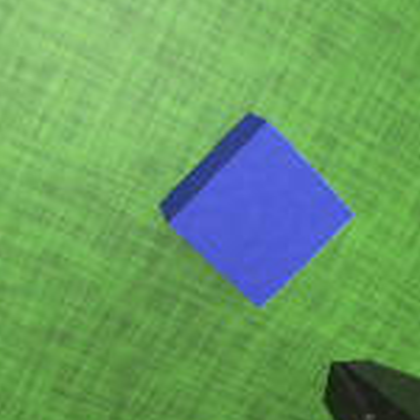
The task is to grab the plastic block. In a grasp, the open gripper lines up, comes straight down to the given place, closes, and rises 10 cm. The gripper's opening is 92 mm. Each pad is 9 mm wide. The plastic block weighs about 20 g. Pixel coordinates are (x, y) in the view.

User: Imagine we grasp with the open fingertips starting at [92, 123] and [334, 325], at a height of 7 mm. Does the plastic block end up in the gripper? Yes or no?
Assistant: Yes
